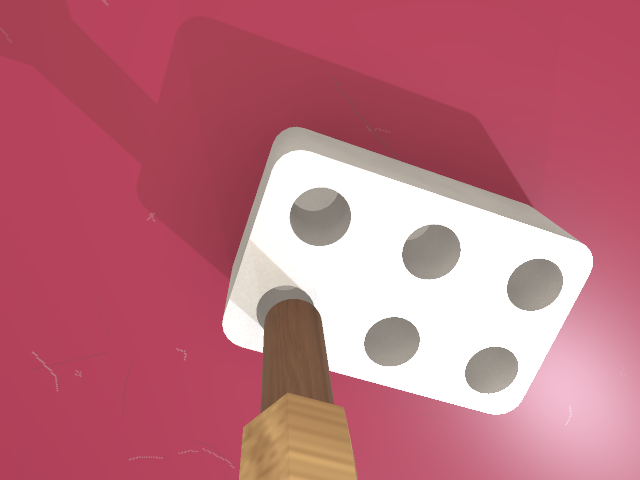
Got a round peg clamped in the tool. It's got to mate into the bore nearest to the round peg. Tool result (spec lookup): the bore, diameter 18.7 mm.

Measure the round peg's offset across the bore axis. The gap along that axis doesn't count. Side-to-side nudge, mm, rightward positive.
-2.2 mm
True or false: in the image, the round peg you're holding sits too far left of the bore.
False
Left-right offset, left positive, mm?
-2.2 mm
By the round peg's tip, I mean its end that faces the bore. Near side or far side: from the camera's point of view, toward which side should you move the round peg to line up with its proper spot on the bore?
Near side
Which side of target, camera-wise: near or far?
Far.
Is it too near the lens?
No
